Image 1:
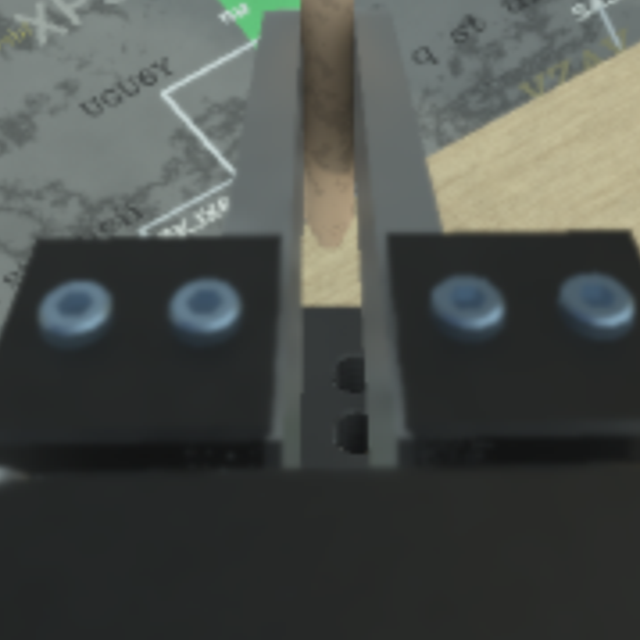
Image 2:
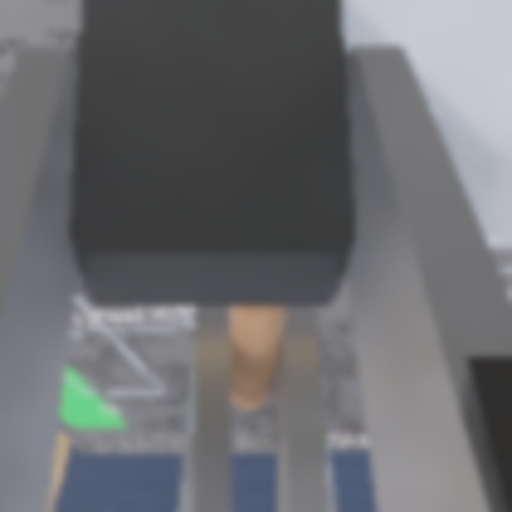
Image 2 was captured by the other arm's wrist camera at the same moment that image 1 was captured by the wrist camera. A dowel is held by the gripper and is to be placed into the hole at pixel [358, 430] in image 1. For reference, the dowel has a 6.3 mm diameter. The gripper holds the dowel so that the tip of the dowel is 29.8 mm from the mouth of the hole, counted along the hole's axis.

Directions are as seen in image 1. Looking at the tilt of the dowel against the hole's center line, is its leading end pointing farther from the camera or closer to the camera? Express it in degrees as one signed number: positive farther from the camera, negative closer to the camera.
0.3

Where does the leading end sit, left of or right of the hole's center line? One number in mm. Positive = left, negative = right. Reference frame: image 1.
3.6

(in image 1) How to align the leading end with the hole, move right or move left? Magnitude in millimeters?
Right, 3.6 mm
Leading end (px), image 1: (329, 240)
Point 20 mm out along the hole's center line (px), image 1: (357, 307)
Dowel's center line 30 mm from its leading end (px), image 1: (327, 27)
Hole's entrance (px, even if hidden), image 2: (232, 227)
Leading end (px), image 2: (259, 301)
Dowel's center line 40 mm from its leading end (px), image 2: (250, 378)
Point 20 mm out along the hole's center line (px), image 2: (229, 283)
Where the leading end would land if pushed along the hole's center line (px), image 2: (269, 220)
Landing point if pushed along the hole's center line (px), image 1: (332, 426)

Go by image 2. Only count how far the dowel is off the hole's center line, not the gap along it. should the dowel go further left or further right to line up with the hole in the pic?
further left

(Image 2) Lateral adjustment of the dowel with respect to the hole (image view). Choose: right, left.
Left
